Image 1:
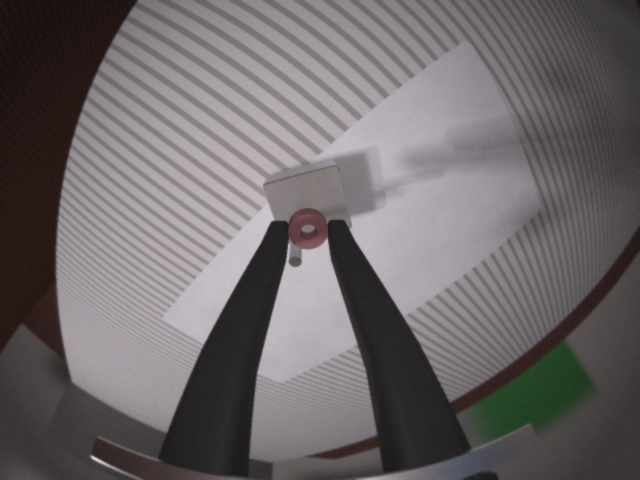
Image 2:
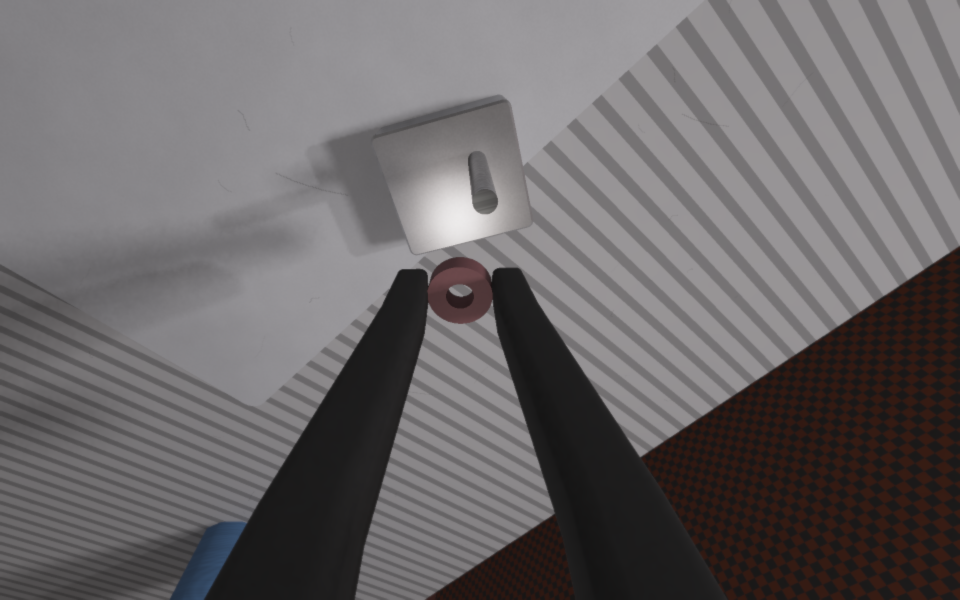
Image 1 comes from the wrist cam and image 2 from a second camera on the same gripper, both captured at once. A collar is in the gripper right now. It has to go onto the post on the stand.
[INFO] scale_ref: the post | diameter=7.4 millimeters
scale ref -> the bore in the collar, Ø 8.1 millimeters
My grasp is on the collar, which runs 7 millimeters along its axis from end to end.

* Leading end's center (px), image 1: (307, 225)
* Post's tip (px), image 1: (295, 261)
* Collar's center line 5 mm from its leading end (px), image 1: (308, 230)
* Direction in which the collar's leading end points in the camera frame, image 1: [-0.10, -0.51, 0.85]
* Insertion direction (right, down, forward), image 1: [-0.05, -0.51, 0.86]
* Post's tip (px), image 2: (485, 202)
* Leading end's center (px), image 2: (460, 284)
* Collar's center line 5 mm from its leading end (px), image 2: (460, 292)
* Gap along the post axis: 4 mm
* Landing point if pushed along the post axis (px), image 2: (460, 279)
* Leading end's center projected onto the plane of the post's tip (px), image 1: (307, 221)
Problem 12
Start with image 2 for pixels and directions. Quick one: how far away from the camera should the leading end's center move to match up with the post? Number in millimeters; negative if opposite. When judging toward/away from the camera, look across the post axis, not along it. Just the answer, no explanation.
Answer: -24
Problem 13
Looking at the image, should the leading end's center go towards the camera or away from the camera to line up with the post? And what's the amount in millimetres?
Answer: 24 mm towards
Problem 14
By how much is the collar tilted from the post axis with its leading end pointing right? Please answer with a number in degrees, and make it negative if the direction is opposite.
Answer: +3
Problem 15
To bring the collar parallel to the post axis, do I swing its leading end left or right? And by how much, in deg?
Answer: 3° left
